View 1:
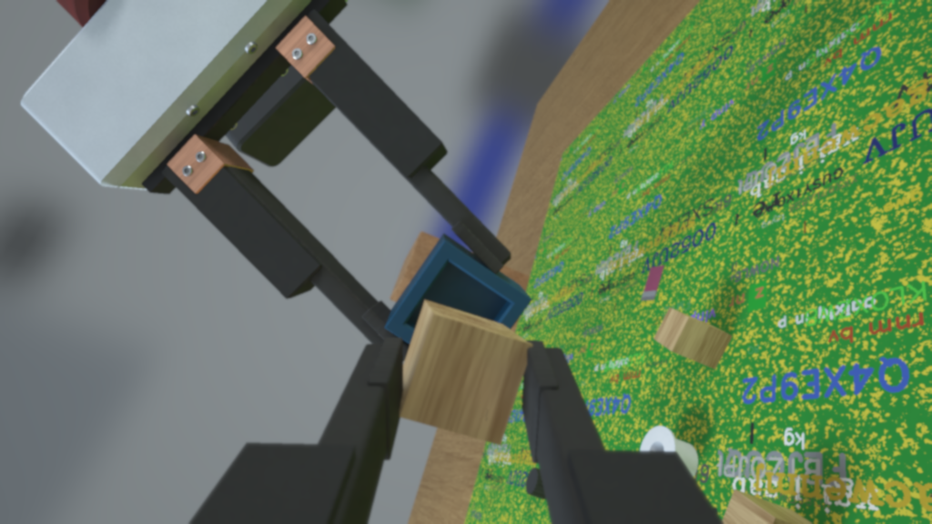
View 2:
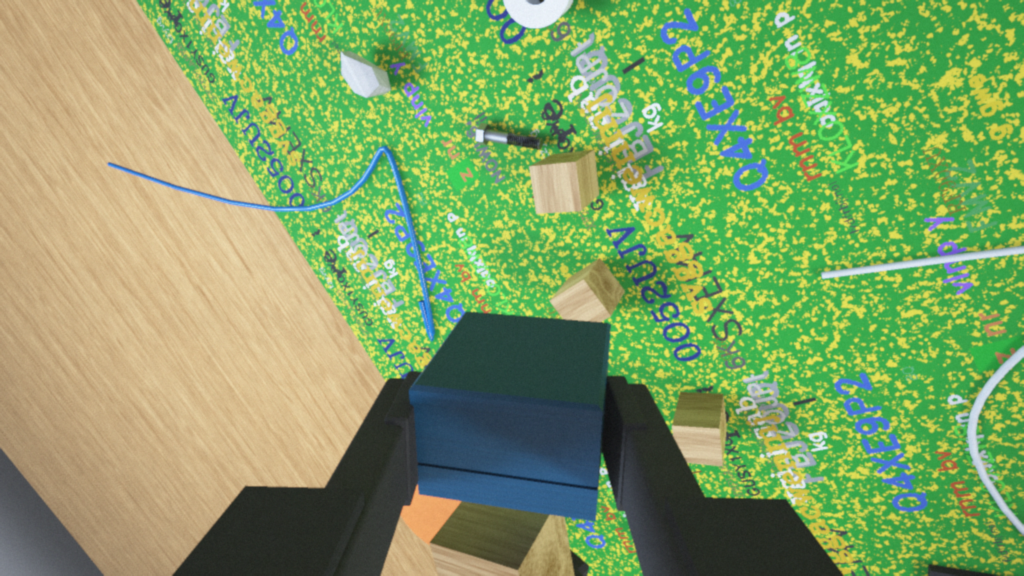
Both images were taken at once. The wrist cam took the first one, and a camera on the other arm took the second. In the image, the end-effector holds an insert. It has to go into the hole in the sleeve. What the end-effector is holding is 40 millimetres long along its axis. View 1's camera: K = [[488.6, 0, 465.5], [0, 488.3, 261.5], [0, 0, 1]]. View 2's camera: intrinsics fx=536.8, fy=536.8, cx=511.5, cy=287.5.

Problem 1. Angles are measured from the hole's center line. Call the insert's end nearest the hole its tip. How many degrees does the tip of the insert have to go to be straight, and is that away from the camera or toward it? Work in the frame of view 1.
7.1°, toward the camera

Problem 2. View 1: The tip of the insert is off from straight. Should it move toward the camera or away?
toward

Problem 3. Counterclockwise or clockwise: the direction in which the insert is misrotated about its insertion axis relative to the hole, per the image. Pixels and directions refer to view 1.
counterclockwise

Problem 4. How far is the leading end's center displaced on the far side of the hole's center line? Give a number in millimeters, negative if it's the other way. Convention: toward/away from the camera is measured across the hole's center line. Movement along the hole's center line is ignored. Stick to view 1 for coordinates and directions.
6.1

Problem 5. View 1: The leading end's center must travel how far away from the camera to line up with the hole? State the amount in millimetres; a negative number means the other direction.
-6.1

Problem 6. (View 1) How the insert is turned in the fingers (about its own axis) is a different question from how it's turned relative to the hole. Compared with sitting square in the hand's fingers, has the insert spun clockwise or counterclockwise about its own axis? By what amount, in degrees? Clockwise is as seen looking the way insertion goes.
17.1° clockwise

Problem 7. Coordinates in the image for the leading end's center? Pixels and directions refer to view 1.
(451, 351)

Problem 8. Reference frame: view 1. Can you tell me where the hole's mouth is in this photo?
(458, 313)

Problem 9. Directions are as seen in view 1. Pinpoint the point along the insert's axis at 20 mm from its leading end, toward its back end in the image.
(458, 363)

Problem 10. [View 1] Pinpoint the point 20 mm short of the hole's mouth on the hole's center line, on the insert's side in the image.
(461, 328)

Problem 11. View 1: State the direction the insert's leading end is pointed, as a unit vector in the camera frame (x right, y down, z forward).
[-0.14, -0.02, 0.99]

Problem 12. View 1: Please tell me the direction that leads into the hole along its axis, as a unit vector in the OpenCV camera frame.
[-0.06, -0.15, 0.99]

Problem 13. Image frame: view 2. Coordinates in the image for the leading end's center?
(497, 518)

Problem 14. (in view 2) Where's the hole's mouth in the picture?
(521, 451)

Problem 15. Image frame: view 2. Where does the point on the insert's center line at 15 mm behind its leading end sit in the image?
(505, 557)

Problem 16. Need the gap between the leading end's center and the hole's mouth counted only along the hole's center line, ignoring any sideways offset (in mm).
25.9

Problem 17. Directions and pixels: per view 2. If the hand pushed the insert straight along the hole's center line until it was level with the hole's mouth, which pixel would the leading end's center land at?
(495, 446)

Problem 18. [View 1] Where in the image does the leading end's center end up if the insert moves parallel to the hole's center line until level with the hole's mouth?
(449, 329)
